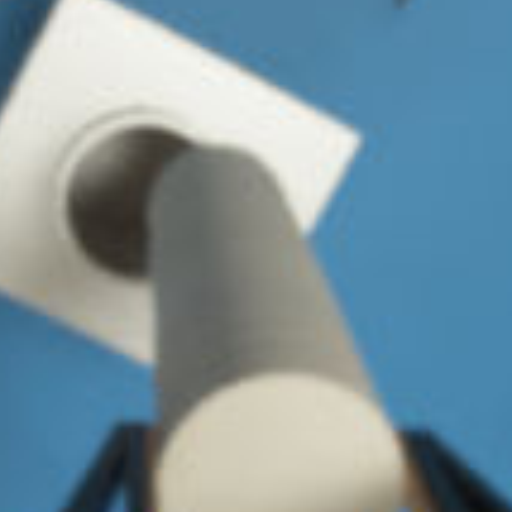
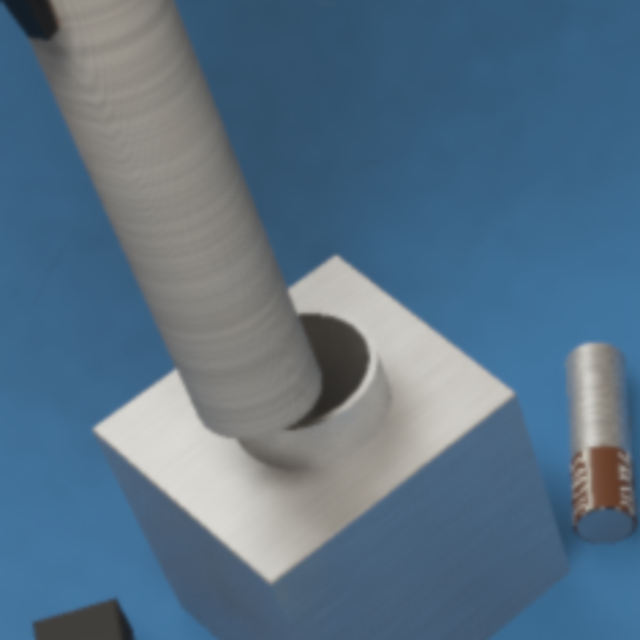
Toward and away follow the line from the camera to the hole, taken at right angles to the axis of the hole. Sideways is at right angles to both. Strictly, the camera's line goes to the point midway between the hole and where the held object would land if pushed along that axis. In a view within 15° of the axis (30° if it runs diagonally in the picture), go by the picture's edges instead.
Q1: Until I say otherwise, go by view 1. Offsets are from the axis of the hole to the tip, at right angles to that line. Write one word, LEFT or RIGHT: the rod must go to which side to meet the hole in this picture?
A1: LEFT
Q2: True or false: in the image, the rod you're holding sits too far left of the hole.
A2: False
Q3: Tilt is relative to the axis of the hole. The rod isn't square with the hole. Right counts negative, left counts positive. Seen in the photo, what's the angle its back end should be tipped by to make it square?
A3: -3.5°
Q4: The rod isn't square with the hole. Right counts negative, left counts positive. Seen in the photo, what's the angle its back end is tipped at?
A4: 3.5°
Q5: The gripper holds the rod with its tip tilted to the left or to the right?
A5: The tip is tilted to the right.
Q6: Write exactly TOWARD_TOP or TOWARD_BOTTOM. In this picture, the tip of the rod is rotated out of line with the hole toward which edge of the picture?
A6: TOWARD_TOP
